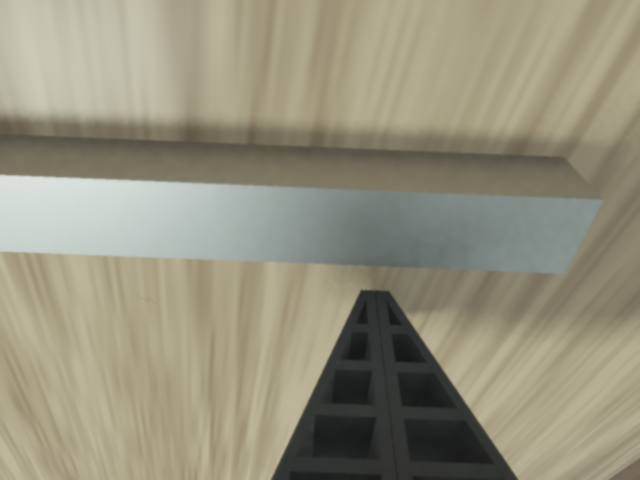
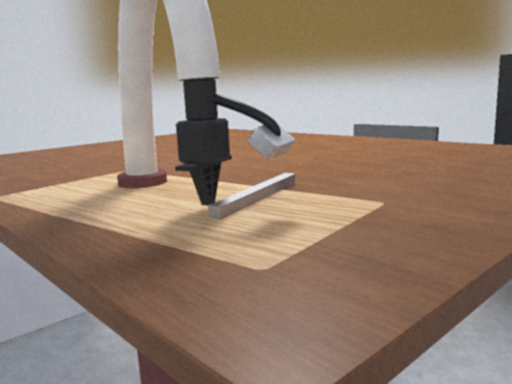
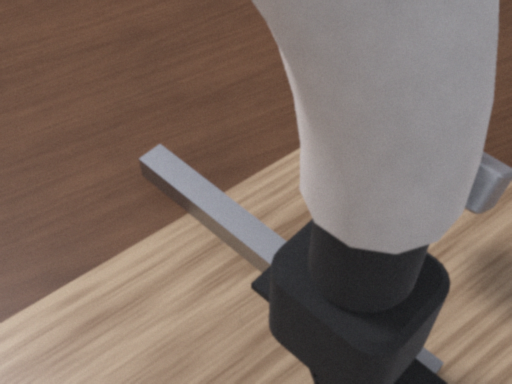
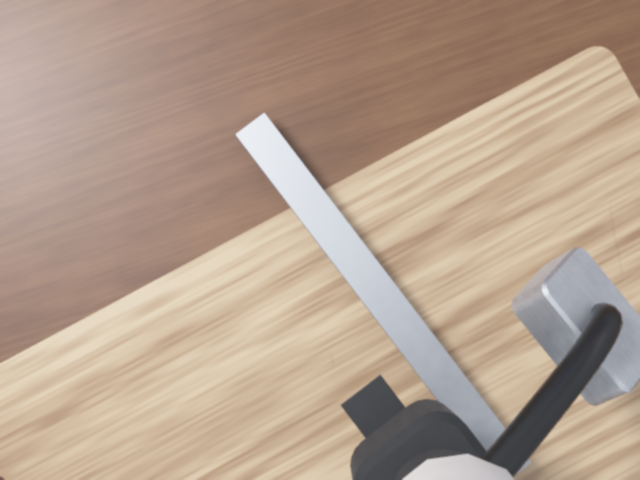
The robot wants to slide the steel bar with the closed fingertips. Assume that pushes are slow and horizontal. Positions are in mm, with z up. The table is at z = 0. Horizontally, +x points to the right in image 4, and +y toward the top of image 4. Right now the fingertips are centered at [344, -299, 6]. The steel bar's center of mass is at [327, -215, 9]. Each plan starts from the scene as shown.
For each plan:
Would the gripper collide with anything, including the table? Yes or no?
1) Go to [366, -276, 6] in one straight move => Yes
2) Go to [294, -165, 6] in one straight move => Yes
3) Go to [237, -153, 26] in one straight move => No
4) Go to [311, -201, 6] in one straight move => Yes
